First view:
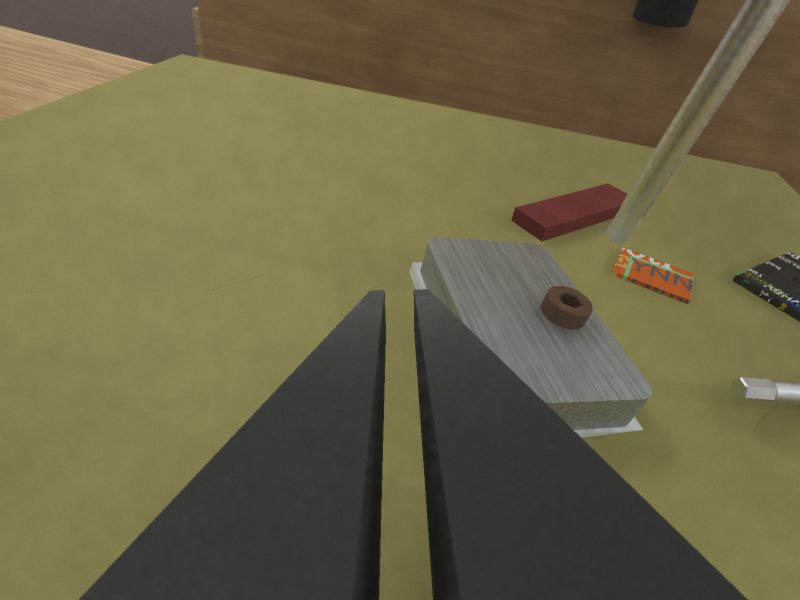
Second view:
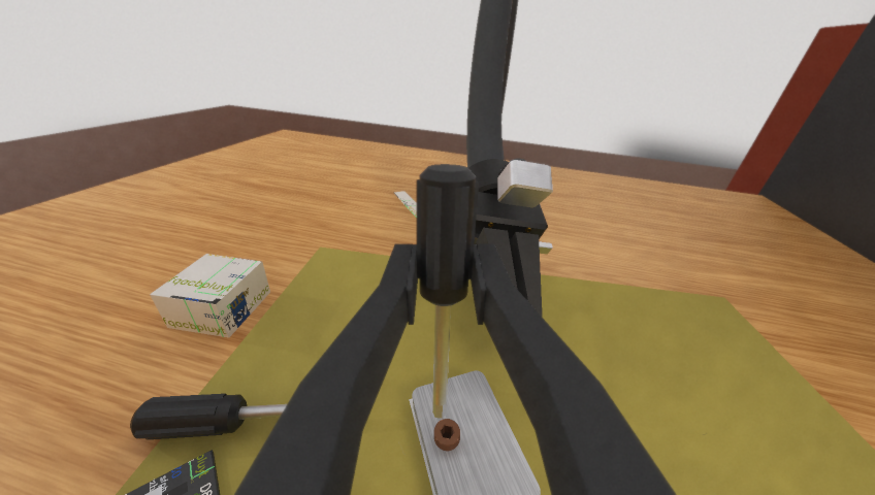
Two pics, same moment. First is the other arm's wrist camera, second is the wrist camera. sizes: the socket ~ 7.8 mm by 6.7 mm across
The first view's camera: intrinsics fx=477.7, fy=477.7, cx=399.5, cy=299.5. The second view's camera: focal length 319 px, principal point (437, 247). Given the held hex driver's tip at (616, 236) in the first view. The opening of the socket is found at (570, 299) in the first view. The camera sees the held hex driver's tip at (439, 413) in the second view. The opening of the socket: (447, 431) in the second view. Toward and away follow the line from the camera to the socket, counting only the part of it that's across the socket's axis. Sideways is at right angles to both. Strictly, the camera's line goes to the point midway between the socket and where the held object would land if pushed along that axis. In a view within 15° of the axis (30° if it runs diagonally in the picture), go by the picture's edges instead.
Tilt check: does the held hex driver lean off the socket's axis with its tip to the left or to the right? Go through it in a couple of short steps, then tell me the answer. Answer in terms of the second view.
Tip at (439, 413)
50 mm back along its center line: (441, 338)
If it were straight, that would be at (438, 351)
The difference has a component of 3.2 px to the right
At about 2.2 px/mm, that's 3.2 / 2.2 = 1.5 mm
Its tail end leans asin(1.5 / 50) = 2° that way, so its tip points to the left
Answer: Left

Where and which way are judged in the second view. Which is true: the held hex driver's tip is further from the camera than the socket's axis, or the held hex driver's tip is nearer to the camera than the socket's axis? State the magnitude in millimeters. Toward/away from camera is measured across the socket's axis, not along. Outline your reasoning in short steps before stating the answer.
The second view: tip at (439, 413), socket at (447, 431)
The first view: tip at (616, 236), socket at (570, 299)
Let g be the gap along the axis, d the offset away from the second view's camera, and s the offset to the right in the second view
s ≈ -4.3 mm
In the second view it looks 8.2 mm out along the axis: 0.45 g + 0.89 d + 0.02 s = 8.2
In the first view it looks 22.7 mm out along the axis: 0.86 g - 0.46 d - 0.21 s = 22.7
Solving: g = 23.9 mm, d = -2.8 mm
Answer: Nearer, 2.8 mm

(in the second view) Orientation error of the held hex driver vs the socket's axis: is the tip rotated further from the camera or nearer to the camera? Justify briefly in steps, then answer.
If it were straight, the held hex driver would be seen about 29° from end-on
It's seen about 38° from end-on
Its tail end leans 38 - 29 = 9° further from the camera, so its tip points nearer to the camera
Answer: Nearer

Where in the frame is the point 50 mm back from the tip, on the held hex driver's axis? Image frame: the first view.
(724, 67)

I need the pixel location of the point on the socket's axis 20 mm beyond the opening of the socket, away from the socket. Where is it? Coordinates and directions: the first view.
(598, 248)

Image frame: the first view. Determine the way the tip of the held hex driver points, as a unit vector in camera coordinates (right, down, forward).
[-0.15, 0.66, 0.73]

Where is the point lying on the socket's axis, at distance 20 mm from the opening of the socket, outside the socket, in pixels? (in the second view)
(447, 412)

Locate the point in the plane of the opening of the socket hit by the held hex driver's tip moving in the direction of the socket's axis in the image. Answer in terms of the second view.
(439, 436)

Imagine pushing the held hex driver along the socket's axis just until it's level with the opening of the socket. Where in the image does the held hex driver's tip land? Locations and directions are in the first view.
(581, 297)
